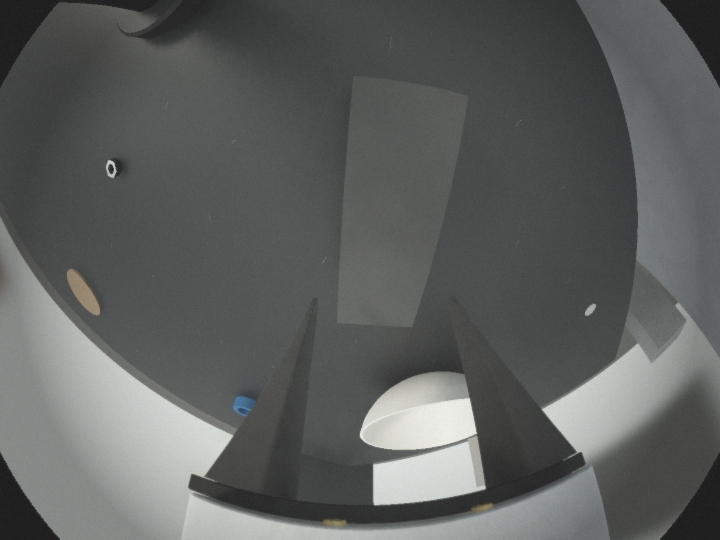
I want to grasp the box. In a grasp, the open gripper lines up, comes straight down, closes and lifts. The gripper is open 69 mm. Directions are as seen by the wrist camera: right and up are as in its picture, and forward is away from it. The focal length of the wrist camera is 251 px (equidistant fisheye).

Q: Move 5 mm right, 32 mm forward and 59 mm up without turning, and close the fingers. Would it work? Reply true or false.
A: true

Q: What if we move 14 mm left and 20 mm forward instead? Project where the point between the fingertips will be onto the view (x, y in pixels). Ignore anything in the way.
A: (358, 296)

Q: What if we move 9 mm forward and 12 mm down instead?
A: (382, 320)

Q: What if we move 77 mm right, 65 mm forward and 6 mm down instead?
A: (468, 296)

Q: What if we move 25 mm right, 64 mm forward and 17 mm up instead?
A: (408, 268)

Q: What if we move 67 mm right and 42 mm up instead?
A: (498, 225)

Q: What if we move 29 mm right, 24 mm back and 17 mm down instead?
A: (453, 343)
